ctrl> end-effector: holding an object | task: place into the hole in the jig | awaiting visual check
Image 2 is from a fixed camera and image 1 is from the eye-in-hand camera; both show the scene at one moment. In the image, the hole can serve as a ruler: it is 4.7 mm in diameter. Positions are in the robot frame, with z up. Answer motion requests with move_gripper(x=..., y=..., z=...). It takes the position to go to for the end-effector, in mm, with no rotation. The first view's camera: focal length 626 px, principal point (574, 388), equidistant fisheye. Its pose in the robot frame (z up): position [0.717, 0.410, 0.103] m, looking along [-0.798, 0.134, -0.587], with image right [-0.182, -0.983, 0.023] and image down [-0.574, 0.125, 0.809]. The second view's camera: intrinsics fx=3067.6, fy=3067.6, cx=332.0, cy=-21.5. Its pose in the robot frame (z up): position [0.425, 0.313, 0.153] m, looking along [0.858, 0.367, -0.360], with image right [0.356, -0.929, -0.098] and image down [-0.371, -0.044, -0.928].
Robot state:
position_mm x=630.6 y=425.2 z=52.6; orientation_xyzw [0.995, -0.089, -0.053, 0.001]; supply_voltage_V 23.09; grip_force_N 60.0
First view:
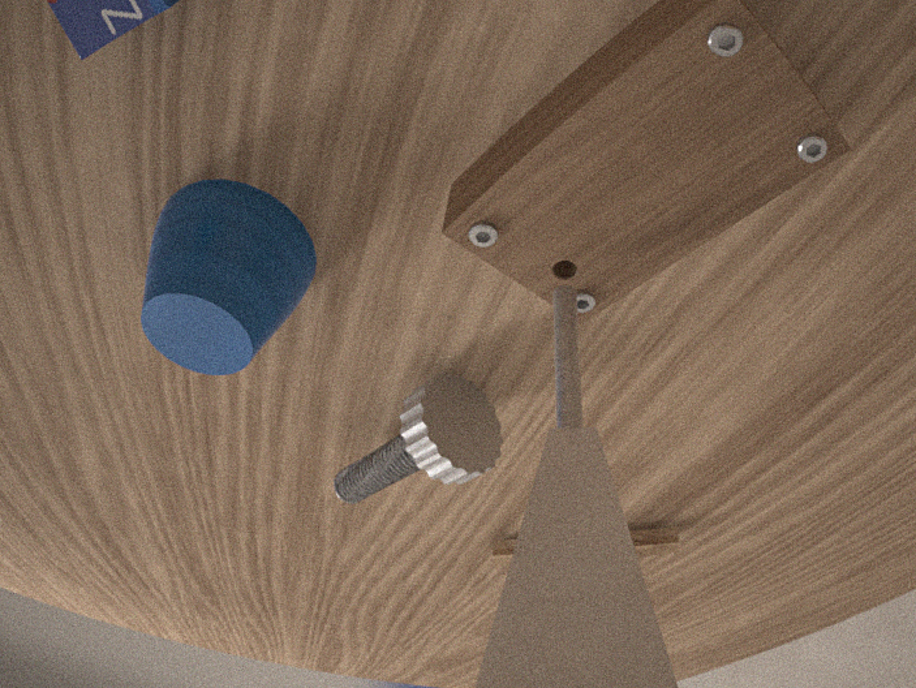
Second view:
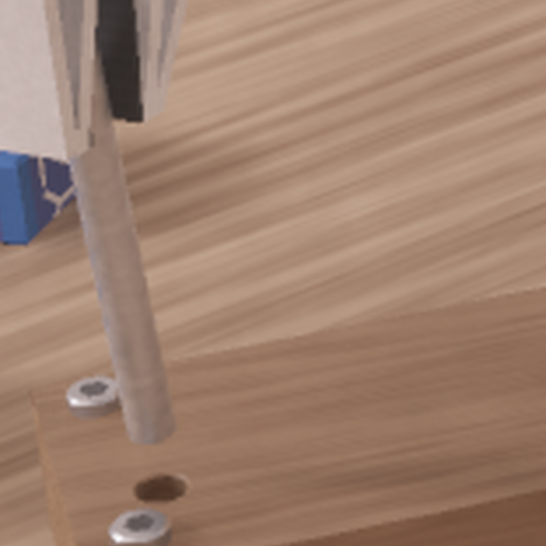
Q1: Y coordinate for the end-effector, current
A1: 425.2
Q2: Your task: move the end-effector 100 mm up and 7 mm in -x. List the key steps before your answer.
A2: Now at x=630.6 y=425.2 z=52.6
Move by x=-7.0 y=0.0 z=100.0
x: 630.6 - 7.0 = 623.6
y: 425.2 + 0.0 = 425.2
z: 52.6 + 100.0 = 152.6
=> move_gripper(x=623.6, y=425.2, z=152.6)
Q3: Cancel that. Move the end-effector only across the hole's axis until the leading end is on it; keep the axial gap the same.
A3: move_gripper(x=630.6, y=425.1, z=52.6)
